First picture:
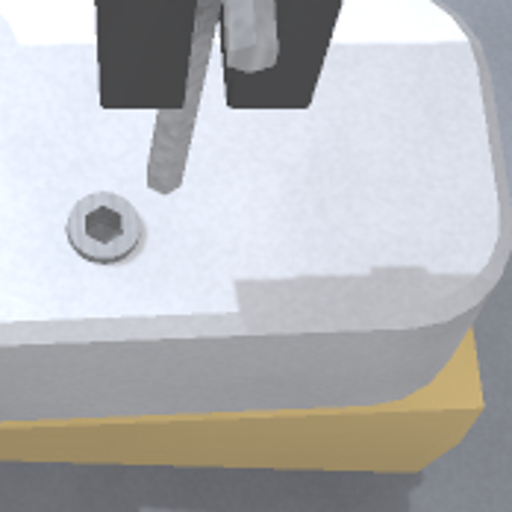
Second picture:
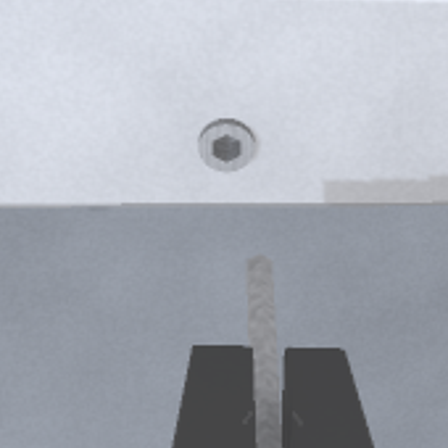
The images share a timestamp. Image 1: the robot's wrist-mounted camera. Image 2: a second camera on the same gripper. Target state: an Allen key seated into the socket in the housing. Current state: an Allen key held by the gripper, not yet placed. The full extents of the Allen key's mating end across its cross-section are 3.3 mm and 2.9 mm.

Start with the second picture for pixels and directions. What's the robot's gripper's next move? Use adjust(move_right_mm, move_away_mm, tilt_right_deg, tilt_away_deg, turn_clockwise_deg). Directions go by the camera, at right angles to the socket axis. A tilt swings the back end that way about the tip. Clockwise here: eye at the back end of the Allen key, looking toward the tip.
adjust(-3.8, -4.1, -1, 2, -2)
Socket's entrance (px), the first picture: [103, 224]
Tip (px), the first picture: [163, 179]
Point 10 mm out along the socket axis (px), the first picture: [110, 179]
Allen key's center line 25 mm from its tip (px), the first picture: [195, 24]
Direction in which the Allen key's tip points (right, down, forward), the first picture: [-0.03, 0.41, 0.91]
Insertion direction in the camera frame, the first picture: [-0.02, 0.38, 0.93]
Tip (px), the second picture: [259, 265]
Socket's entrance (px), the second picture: [226, 148]
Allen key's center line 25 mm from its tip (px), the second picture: [265, 407]
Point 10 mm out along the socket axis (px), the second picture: [225, 193]
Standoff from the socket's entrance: 18.4 mm
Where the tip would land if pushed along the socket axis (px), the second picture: [257, 176]
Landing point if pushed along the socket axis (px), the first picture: [147, 263]
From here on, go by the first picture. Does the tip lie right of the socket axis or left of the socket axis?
Right
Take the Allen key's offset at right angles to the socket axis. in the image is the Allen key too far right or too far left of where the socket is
too far right
